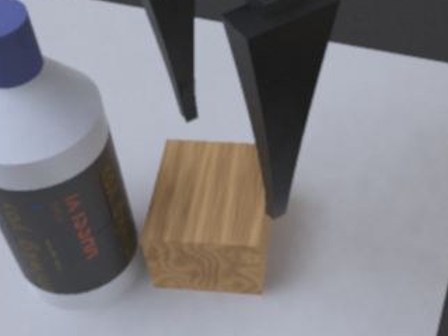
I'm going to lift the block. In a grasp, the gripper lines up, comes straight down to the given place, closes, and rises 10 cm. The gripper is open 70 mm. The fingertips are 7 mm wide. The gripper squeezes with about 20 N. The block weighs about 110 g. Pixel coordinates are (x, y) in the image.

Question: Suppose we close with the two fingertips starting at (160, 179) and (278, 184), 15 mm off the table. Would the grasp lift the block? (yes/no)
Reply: yes
